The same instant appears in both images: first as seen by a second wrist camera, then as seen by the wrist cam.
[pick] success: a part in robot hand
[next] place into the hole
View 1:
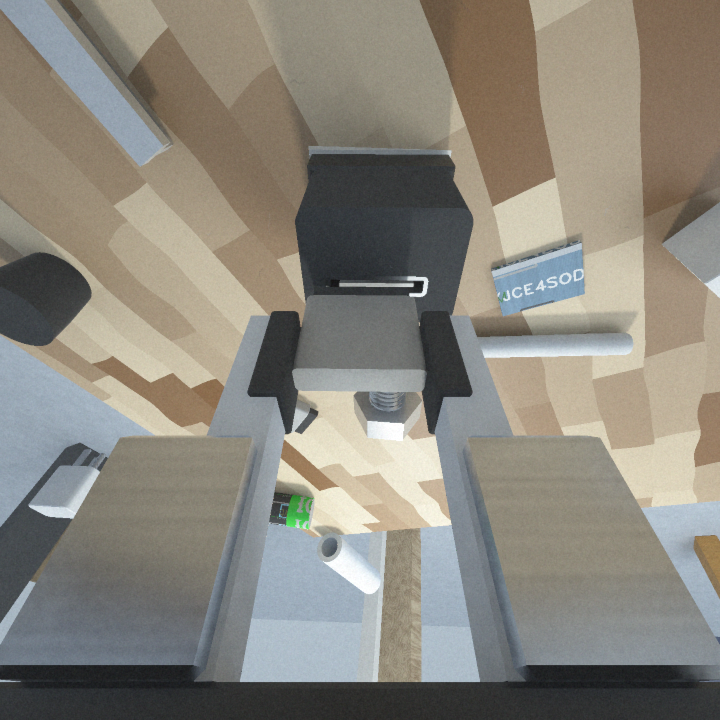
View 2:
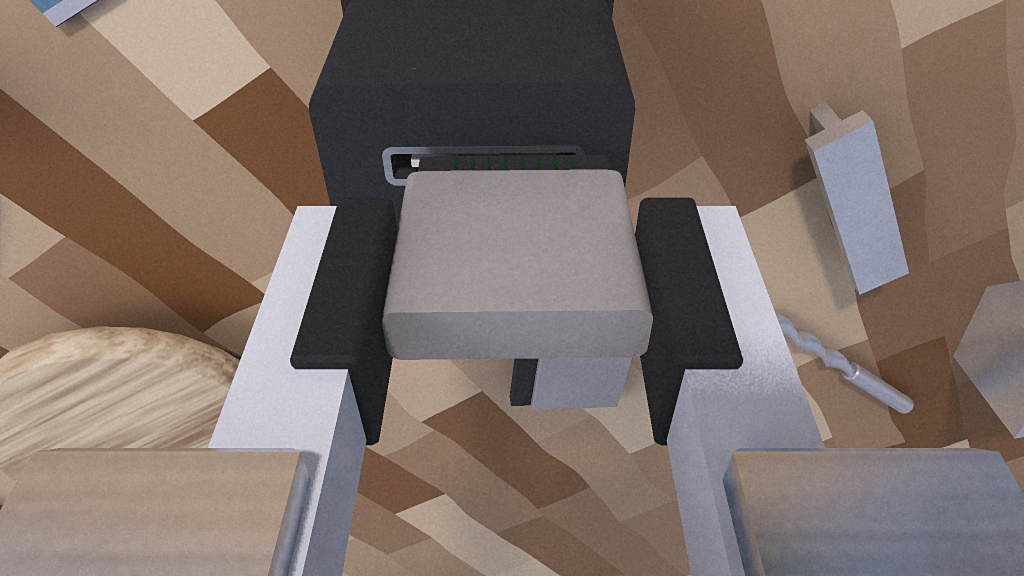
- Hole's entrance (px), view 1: [376, 286]
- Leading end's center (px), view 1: [361, 292]
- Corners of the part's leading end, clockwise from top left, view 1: [314, 286], [408, 287], [407, 299], [315, 298]
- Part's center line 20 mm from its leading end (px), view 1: [360, 340]
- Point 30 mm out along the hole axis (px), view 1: [379, 360]
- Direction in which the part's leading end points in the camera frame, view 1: [0.01, -0.71, 0.70]
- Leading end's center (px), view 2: [514, 166]
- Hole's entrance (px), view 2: [484, 165]
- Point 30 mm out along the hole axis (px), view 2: [479, 315]
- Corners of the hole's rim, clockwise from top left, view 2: [389, 153], [576, 152], [575, 177], [393, 179]
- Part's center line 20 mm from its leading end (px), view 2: [516, 258]
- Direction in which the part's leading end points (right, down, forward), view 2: [-0.01, -0.68, 0.73]
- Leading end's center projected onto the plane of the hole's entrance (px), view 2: [513, 159]
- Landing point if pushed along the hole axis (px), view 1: [361, 289]
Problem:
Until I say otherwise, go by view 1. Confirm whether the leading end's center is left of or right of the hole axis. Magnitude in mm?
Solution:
Left, 4.3 mm
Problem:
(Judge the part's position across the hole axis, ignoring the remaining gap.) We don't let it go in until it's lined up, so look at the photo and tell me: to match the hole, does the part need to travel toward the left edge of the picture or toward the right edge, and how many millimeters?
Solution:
Toward the right edge, 4.3 mm
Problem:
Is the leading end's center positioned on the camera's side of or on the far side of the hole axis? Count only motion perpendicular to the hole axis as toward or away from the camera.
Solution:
Far side
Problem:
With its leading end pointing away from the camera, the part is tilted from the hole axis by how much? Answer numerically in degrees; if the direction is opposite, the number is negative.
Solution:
-1.0
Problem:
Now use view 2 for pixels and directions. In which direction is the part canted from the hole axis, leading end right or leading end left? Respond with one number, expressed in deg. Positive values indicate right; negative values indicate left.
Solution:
0.1
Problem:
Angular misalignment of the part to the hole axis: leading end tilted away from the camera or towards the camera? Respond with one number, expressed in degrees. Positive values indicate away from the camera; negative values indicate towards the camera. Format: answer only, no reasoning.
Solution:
1.0
